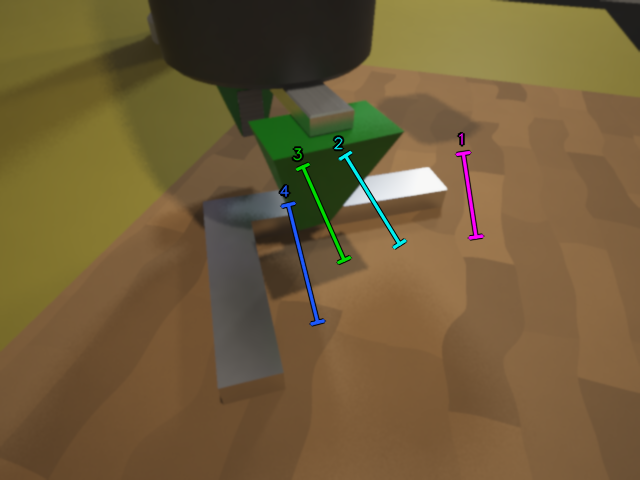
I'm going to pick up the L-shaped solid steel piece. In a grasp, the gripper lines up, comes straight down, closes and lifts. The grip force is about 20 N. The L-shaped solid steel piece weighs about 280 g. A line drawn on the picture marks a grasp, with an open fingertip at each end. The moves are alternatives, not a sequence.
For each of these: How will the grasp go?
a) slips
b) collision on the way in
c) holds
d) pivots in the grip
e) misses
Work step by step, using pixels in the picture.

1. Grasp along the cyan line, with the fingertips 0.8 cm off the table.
Open fingertips: (345, 155) and (399, 243)
Way in: clear.
The fingers overlap it by 0.3 cm from their tips.
Width at the pads: 1.8 cm
Once gripped, the pads press on it head-on.
Weight: about 280 g
Center of mass: (298, 235), 4.2 cm horizontally from the middle of where it's gripped
The pads can hold that.
Answer: c

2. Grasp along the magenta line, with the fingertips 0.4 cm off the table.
Open fingertips: (476, 237) and (463, 153)
Way in: clear.
Between the pads: nothing. They close 0.7 cm to the side of it.
Answer: e
